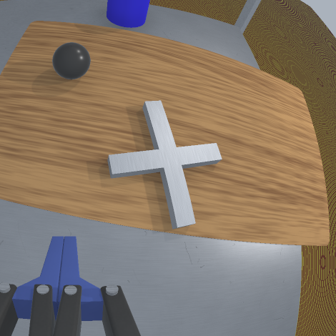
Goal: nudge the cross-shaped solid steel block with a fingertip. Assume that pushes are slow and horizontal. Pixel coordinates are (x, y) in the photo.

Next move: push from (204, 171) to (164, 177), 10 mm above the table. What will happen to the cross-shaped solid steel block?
It slides, and turns clockwise by about 20° (seen from above).
